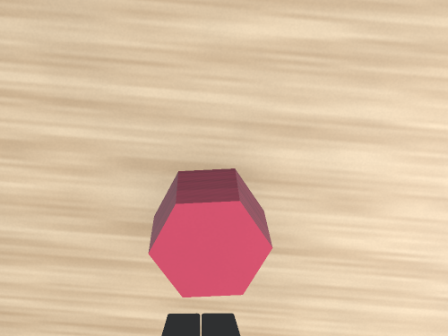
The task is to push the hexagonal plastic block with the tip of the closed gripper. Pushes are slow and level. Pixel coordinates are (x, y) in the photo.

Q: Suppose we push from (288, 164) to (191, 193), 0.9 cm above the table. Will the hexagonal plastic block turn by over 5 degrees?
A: Yes
